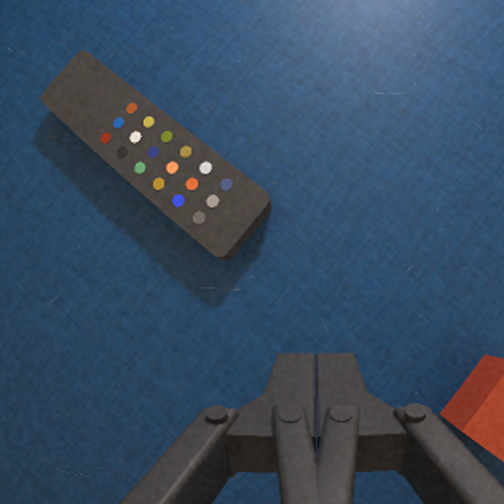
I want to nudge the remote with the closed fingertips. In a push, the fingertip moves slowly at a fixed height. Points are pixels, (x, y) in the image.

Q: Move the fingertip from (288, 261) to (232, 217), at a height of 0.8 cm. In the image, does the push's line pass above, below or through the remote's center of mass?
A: Through it

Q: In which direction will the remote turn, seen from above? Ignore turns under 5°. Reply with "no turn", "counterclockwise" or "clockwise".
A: no turn
